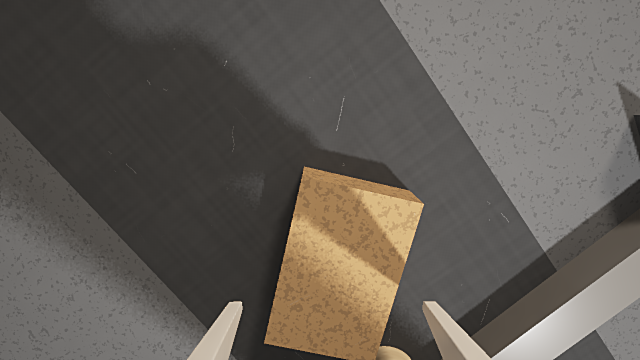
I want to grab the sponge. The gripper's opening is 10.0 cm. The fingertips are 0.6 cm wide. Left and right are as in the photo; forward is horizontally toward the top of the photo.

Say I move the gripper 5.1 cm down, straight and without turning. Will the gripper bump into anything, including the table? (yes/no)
yes
